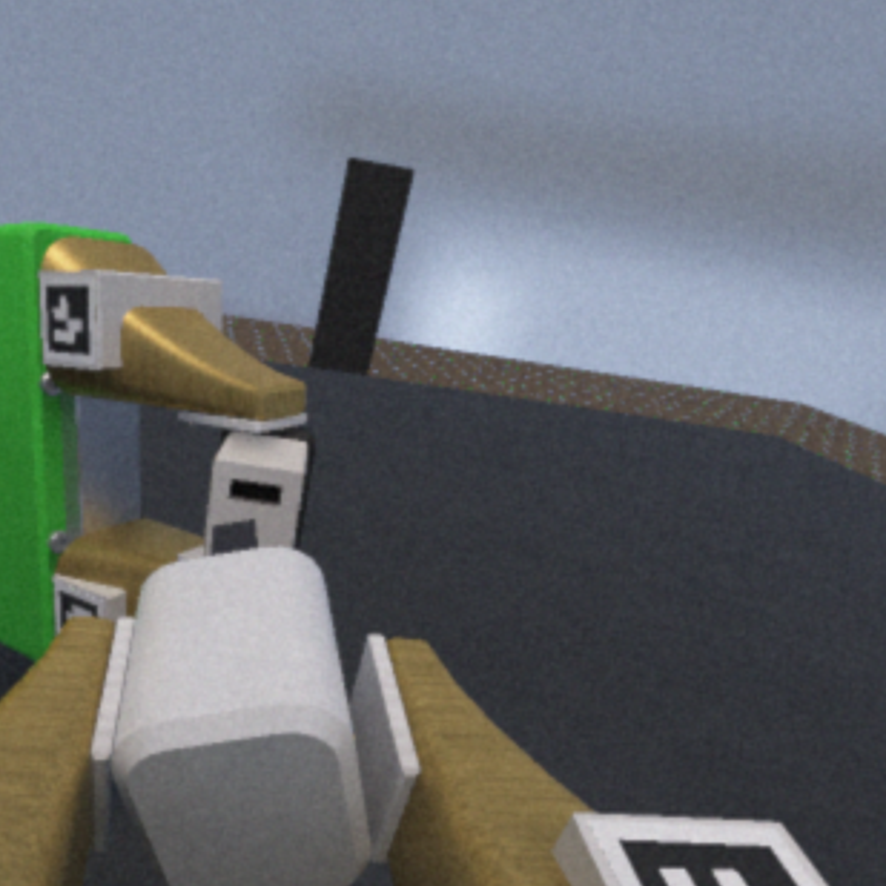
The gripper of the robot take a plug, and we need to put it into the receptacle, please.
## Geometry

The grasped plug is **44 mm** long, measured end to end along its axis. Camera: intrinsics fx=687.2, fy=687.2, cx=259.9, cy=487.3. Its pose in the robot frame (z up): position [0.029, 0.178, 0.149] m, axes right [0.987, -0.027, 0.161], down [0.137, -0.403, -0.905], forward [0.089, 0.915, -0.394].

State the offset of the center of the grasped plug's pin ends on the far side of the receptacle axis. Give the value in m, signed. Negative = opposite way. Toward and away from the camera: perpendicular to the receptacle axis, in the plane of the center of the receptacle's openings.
0.0016
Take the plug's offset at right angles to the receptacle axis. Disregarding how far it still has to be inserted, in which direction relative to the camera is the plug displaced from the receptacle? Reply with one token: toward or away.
away
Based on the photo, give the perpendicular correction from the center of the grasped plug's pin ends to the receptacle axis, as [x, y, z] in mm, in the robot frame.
[0.0, 0.1, 1.6]
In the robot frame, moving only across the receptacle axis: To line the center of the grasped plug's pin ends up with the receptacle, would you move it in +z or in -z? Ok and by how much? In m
0.0016 m +z
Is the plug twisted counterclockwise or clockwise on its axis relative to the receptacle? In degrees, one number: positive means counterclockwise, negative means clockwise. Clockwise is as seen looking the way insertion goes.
17.1
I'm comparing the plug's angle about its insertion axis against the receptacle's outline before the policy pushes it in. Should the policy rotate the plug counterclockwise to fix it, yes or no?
No.
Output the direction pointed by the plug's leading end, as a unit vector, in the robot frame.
[-0.03, 0.99, 0.11]
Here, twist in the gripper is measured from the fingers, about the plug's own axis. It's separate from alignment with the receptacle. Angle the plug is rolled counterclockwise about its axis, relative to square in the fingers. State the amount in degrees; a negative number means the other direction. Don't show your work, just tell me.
17.1
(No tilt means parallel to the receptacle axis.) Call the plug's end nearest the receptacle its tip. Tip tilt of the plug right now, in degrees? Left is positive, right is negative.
+10.6°
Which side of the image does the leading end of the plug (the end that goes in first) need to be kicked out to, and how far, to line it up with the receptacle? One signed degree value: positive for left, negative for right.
-10.6°
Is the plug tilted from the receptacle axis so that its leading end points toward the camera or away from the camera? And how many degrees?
10.1 degrees toward
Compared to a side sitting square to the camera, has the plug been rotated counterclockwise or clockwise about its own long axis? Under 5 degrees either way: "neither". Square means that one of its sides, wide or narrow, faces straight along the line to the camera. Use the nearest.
Counterclockwise
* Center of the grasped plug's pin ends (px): (242, 559)
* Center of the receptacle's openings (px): (250, 529)
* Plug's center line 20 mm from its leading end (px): (245, 655)
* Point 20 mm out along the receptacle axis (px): (234, 584)
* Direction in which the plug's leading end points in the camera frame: [-0.04, -0.51, 0.86]
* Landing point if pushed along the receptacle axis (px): (248, 538)
